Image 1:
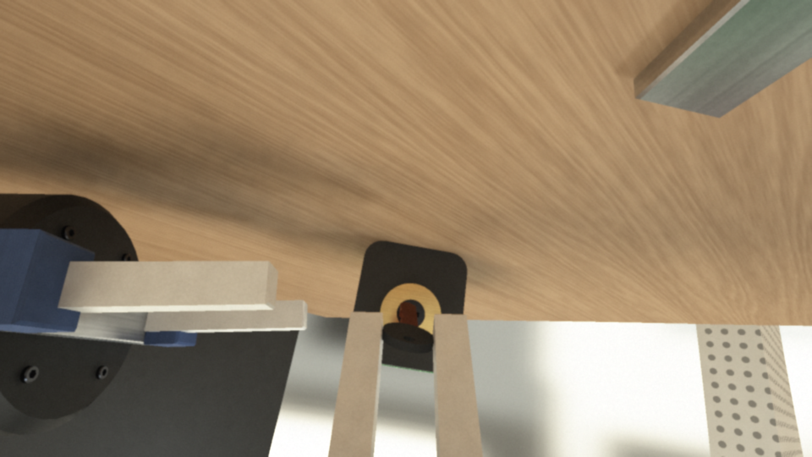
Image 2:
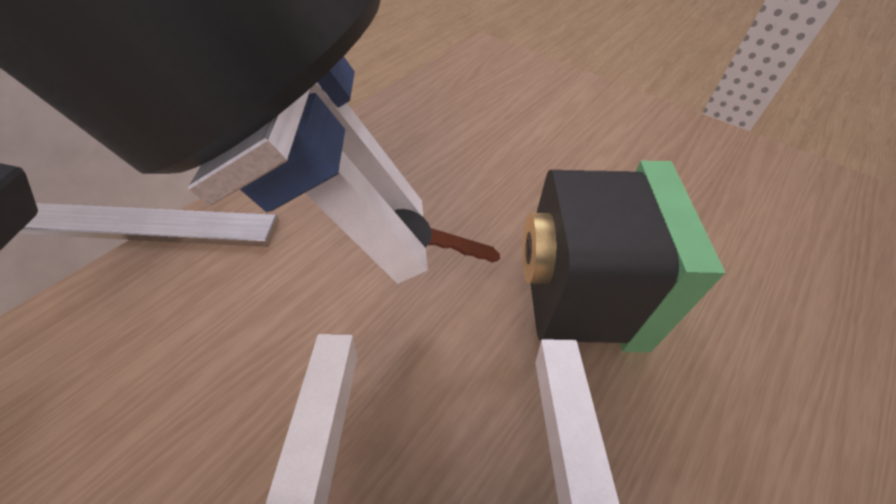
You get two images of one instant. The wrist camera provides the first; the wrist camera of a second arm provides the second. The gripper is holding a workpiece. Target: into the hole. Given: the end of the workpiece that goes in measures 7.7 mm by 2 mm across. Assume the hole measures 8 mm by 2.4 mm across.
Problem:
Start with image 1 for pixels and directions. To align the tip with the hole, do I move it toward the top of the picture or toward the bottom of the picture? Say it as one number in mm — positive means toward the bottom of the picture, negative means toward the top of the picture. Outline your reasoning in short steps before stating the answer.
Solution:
Tip at [406, 304], hole at [410, 313]
Gap along the axis ≈ 12.2 mm
Pushed straight in, it lands at [403, 308]
Its miss has a component of 5.5 px toward the top of the picture
Scale that way ≈ 2.14 px/mm
Offset = 5.5 / 2.14 = 2.6 mm
So: 2.6

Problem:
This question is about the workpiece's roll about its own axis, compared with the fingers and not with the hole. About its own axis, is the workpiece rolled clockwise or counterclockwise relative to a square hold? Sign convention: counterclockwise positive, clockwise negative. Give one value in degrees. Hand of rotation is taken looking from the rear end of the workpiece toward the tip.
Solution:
-12

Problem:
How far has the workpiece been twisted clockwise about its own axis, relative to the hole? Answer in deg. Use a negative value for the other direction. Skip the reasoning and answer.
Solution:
3

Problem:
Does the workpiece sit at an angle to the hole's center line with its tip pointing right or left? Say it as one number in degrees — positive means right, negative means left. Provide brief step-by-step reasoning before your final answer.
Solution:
Tip at [406, 304]
30 mm back along its center line: [407, 327]
If it were straight, that would be at [415, 292]
The difference has a component of 7.3 px left
At about 2.68 px/mm, that's 7.3 / 2.68 = 2.7 mm
Its rear end leans asin(2.7 / 30) = 5° that way, so its tip points right
So: 5

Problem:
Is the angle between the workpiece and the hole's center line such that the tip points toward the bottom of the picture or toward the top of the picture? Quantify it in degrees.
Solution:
Up, 24 deg

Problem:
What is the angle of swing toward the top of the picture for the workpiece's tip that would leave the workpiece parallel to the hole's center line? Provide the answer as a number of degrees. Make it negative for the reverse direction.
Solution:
-24

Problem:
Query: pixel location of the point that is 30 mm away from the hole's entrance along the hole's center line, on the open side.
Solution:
[419, 304]

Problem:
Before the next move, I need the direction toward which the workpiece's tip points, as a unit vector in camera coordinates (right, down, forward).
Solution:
[-0.01, -0.08, 1.00]

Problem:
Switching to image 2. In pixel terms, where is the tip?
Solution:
[498, 257]

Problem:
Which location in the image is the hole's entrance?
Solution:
[528, 248]

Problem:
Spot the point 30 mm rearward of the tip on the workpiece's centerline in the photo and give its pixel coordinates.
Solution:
[431, 237]

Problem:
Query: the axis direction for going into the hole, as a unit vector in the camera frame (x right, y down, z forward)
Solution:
[1.00, 0.02, -0.01]

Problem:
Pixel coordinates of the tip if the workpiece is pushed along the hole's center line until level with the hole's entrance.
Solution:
[528, 258]

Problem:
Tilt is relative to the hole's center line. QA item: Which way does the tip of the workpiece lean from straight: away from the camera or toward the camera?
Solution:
The tip leans 21° away from the camera.
